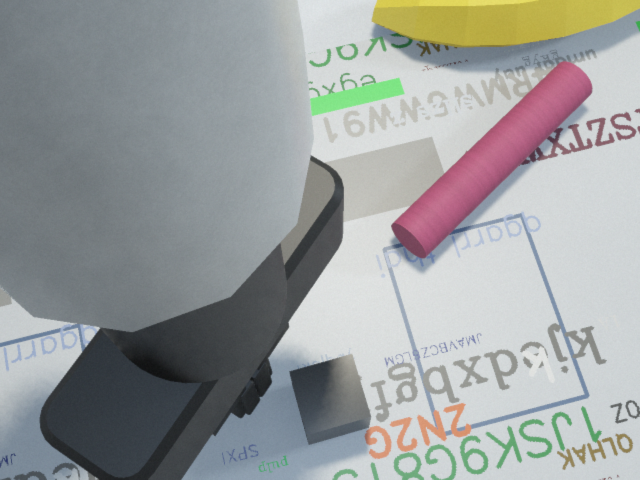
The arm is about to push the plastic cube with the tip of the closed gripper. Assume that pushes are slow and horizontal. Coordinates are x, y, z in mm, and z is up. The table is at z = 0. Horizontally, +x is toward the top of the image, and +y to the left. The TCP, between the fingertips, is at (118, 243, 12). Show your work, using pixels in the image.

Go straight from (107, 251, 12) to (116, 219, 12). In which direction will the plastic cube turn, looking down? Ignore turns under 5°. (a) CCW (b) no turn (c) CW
Center of mass: (330, 400)
Path: (213, 415) to (308, 388)
Looking along the push, its line passes 6 mm left of the center of mass.
Pushing on the left turns it clockwise.
Answer: c
